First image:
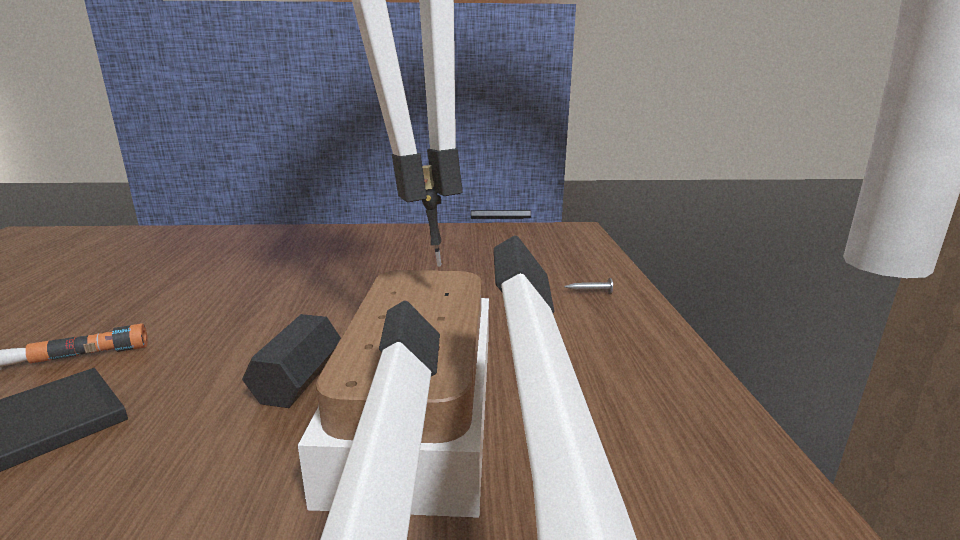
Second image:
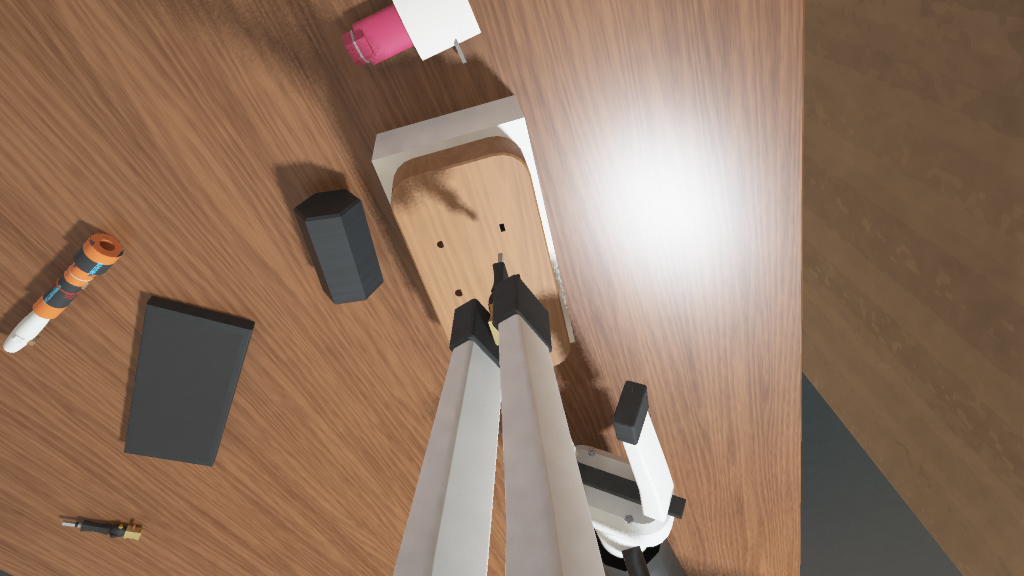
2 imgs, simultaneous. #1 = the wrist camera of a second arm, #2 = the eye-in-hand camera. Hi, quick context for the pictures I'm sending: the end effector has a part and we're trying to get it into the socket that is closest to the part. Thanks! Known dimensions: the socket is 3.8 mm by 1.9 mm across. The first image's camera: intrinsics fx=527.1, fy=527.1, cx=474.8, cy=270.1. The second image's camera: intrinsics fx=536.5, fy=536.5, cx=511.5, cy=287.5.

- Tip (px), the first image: (439, 265)
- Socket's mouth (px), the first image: (446, 294)
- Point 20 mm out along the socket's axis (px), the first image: (446, 256)
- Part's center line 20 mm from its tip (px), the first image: (433, 224)
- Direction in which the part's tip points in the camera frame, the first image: [0.11, 0.95, 0.31]
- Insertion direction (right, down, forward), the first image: [0.00, 0.93, 0.37]
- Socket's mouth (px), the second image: (502, 227)
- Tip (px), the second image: (501, 256)
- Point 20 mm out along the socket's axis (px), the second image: (508, 253)
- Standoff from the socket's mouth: 16.3 mm
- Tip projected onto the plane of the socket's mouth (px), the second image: (496, 235)
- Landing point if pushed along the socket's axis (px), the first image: (440, 296)
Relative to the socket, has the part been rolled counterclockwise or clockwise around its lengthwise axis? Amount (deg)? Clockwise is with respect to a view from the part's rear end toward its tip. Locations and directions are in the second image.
Can't tell exactly from this view: probably between 6 deg clockwise and 26 deg counterclockwise. I'd look again from closer, or from another side.
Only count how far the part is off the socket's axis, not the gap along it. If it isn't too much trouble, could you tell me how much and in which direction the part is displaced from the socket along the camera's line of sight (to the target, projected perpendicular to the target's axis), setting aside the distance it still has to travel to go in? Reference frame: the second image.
3.0 mm away from the camera
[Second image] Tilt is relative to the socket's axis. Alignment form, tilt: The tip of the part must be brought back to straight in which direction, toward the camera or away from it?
The tip must be brought back 3° toward the camera.
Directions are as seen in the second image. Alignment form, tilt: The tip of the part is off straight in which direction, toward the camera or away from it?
The tip is off straight by 3° away from the camera.
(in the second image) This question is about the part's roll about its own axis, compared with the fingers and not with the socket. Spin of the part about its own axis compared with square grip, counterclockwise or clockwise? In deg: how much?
Can't tell exactly from this view: probably between 42 deg clockwise and 11 deg clockwise. A closer look or another angle would help.
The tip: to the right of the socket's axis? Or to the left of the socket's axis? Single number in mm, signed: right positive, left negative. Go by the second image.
-2.9
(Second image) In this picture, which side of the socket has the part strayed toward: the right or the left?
It has strayed toward the left.
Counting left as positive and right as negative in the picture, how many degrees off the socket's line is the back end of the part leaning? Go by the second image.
7°
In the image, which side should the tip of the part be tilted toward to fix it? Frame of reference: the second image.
Left
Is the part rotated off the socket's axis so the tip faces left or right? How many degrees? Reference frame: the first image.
6 deg right
